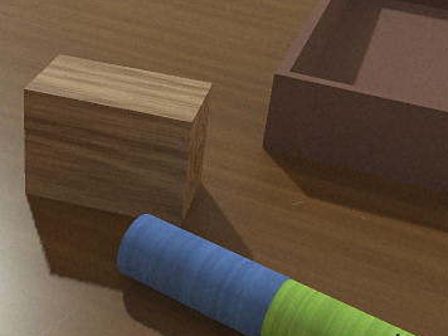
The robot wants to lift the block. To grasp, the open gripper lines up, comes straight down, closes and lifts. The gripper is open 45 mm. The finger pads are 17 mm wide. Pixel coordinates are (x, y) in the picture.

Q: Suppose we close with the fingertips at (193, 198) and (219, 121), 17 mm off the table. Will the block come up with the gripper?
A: Yes.
